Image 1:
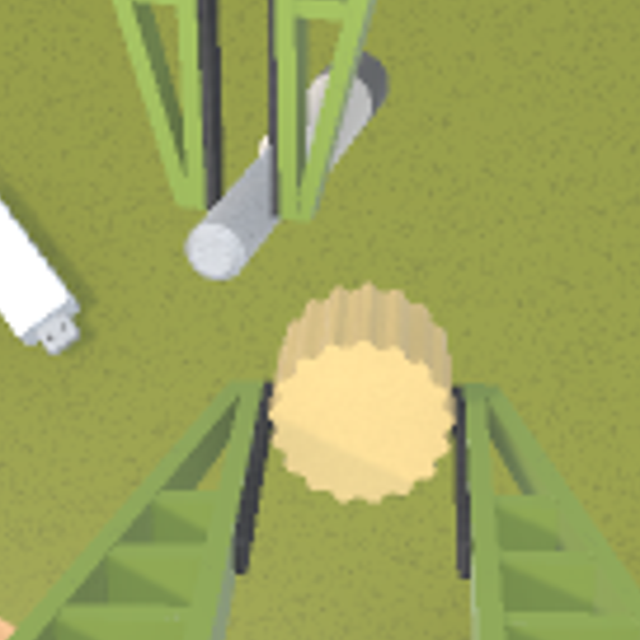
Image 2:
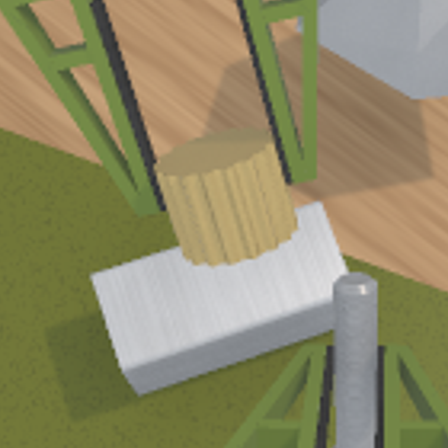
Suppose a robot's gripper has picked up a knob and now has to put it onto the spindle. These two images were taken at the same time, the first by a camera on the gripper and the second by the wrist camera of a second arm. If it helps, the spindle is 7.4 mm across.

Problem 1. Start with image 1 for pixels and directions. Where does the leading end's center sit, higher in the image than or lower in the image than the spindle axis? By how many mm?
lower, 10.7 mm

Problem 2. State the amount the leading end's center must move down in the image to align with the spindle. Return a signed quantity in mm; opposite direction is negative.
-10.7

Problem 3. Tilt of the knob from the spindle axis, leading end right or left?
left

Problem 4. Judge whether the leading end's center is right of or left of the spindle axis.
right

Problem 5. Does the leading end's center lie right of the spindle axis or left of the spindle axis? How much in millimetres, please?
right, 19.5 mm
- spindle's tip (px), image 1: (212, 255)
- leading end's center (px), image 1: (365, 362)
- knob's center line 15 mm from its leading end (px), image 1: (361, 420)
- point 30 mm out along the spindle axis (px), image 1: (119, 366)
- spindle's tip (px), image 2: (355, 278)
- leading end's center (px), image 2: (240, 238)
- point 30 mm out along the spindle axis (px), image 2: (353, 97)
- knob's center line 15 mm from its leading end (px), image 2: (215, 156)
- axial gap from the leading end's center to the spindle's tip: 2.7 mm
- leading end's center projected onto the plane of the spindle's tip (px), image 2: (241, 253)
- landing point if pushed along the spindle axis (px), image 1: (371, 352)
